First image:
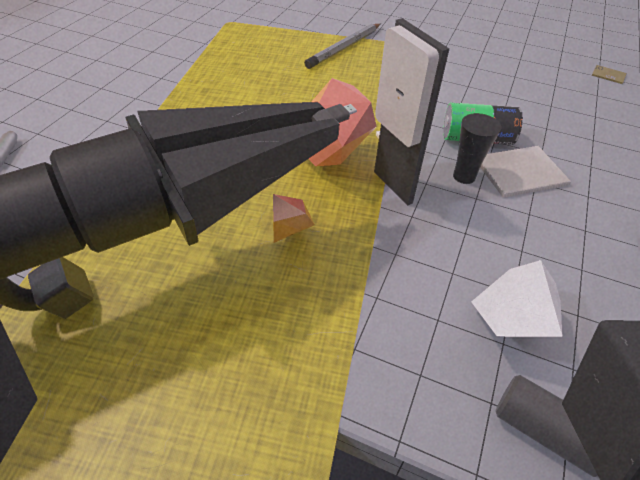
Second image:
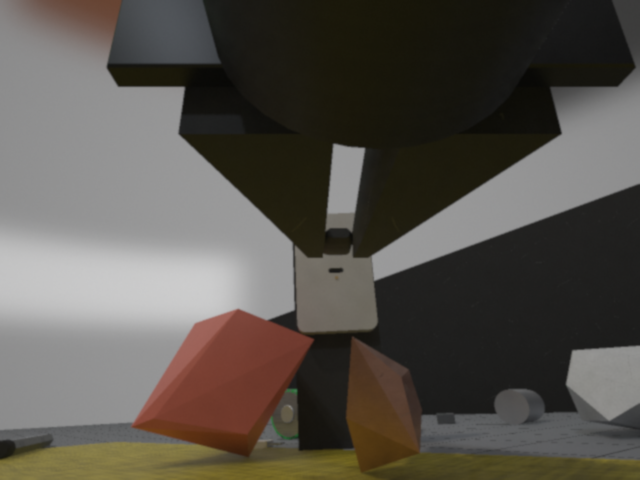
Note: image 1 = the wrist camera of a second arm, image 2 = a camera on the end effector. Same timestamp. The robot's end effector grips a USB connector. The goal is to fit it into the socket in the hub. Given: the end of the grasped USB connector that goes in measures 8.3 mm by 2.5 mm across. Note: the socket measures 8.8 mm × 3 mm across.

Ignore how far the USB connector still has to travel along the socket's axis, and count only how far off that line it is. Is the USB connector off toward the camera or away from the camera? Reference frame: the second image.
toward the camera

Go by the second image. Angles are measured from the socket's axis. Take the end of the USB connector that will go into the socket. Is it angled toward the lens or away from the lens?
Away from the lens

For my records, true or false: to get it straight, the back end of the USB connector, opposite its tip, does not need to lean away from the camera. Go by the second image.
False

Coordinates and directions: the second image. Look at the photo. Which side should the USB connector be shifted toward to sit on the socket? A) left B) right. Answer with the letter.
B

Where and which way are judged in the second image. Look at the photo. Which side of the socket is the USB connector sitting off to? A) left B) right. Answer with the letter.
A
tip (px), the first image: (353, 108)
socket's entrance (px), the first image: (399, 92)
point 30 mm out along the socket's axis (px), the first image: (363, 104)
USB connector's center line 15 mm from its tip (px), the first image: (334, 115)
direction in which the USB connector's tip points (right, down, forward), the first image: [0.86, -0.39, 0.32]
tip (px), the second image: (335, 253)
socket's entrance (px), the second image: (336, 270)
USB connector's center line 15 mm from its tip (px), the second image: (336, 243)
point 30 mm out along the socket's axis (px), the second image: (338, 252)
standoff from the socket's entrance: 35.7 mm
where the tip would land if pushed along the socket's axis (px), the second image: (332, 274)
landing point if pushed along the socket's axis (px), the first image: (397, 93)

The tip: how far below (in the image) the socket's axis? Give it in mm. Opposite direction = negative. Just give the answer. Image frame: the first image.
0.7
